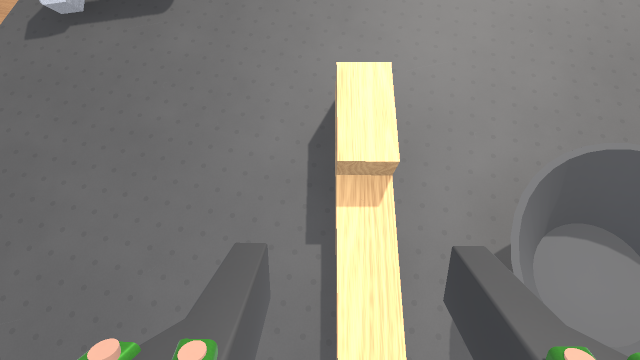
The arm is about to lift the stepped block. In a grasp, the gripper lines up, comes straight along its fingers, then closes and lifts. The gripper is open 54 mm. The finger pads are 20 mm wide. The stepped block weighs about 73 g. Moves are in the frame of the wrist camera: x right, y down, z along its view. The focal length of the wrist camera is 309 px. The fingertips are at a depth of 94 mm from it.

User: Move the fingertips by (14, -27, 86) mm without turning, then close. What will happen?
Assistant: It's held firmly, and lifts cleanly.
